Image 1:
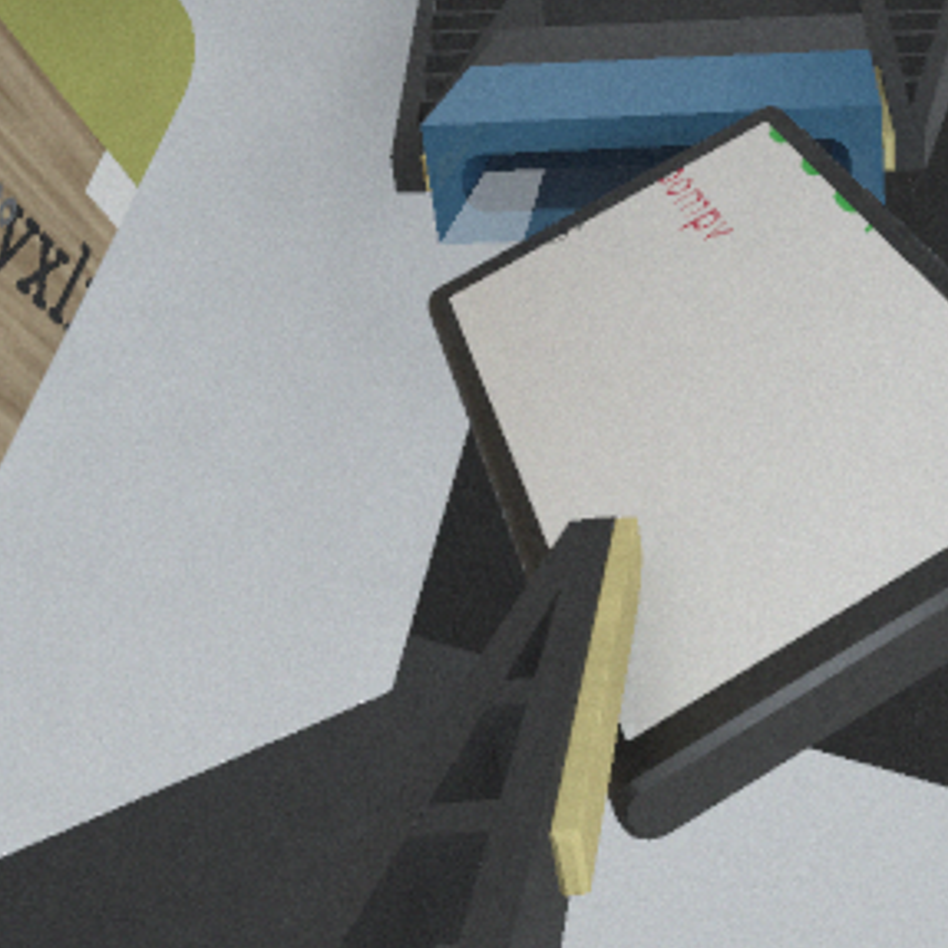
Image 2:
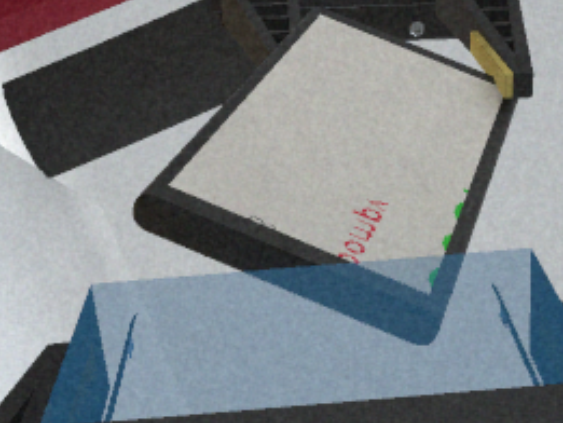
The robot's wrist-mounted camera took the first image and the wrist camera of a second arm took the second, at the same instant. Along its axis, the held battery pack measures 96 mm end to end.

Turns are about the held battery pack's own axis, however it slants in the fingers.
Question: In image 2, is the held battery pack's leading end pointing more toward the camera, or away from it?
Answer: Toward

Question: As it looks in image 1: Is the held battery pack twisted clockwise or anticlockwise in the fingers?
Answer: Anticlockwise
